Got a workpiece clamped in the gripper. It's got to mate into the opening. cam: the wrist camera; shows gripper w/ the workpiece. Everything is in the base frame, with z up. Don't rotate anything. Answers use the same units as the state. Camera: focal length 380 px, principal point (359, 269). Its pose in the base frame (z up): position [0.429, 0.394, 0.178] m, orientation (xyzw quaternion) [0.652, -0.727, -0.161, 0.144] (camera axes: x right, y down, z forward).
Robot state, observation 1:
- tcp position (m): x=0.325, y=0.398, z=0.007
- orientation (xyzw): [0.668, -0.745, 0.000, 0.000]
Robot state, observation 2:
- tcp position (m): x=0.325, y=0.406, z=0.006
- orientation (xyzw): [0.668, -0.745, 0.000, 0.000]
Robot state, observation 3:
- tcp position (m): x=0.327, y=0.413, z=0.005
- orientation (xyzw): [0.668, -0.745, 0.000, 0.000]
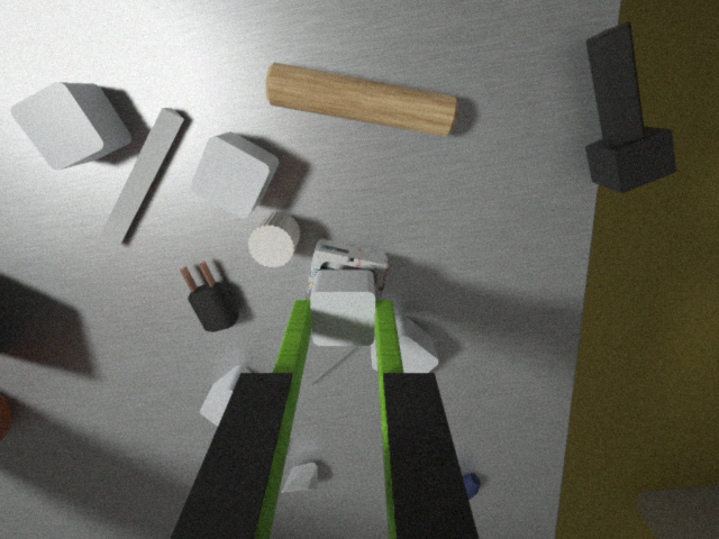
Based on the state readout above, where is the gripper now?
x=0.327, y=0.413, z=0.005
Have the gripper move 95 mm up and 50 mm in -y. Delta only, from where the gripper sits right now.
x=0.000, y=-0.050, z=0.095
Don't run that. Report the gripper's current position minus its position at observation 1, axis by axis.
x=0.002, y=0.015, z=-0.002
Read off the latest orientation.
[0.668, -0.745, 0.000, 0.000]
